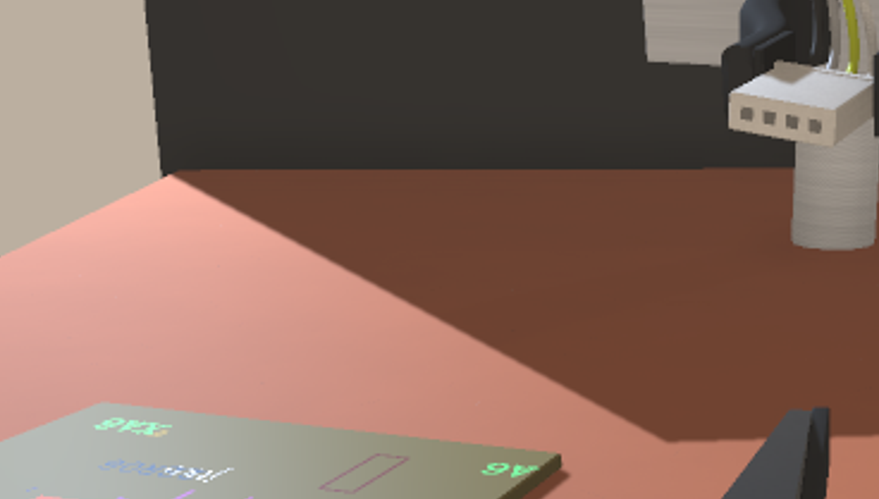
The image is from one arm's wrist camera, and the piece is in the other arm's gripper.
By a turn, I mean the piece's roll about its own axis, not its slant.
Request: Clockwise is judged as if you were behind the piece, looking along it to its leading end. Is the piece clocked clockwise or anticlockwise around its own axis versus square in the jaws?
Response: anticlockwise
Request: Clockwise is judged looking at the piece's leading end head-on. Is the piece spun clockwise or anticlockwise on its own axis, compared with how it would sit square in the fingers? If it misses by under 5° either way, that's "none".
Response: clockwise
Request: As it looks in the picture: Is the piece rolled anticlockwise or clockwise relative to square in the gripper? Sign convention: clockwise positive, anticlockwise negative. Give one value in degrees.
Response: 6
